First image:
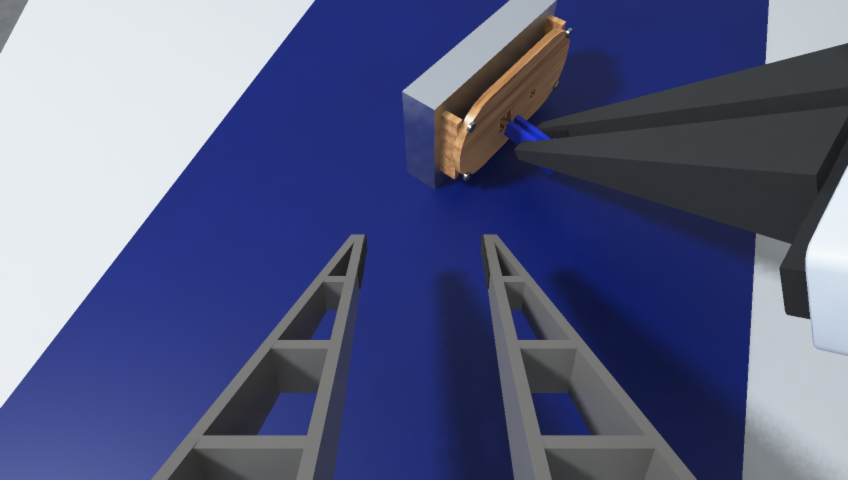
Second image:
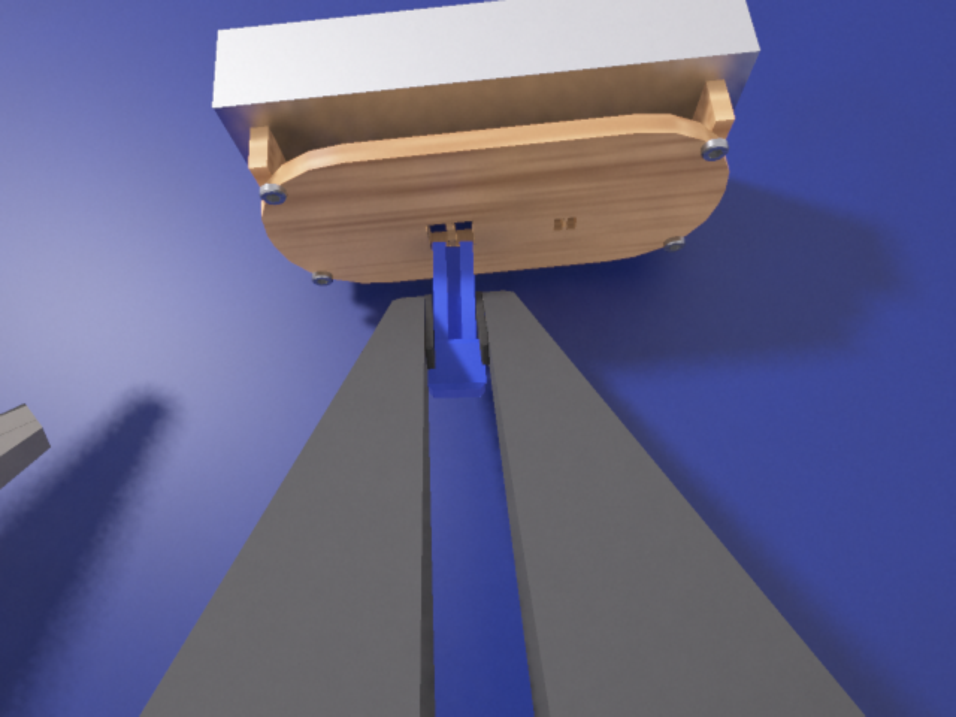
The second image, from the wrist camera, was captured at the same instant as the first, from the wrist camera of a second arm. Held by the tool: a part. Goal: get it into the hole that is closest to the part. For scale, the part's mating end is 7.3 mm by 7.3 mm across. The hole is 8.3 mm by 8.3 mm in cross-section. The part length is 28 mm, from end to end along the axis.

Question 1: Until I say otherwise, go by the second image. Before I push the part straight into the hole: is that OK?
Not yet. Swing the part's tail end 2.7° right and 7.9° to the near side, pivoting on its tip. Twist it 3.2° counterclockwise, as seen from its tail end. Then guide it straight in.
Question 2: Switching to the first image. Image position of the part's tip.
(510, 124)
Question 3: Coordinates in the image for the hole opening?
(505, 121)
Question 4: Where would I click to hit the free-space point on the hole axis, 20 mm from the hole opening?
(544, 142)
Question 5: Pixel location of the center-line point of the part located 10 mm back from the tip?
(528, 137)
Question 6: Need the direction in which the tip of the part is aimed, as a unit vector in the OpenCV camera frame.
[-0.73, -0.63, 0.25]
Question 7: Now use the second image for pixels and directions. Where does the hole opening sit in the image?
(451, 235)
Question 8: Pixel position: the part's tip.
(453, 248)
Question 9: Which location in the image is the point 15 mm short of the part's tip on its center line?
(455, 325)
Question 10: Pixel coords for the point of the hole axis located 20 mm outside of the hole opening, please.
(458, 332)
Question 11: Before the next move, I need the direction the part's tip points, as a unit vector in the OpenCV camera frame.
[-0.03, -0.97, 0.22]
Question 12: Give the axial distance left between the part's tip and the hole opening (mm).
2.7
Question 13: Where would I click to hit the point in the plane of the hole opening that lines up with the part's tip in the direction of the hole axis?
(452, 236)
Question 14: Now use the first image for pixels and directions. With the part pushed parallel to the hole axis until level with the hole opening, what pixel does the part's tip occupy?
(505, 121)
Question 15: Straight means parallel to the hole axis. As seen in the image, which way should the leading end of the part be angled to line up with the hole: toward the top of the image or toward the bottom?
bottom
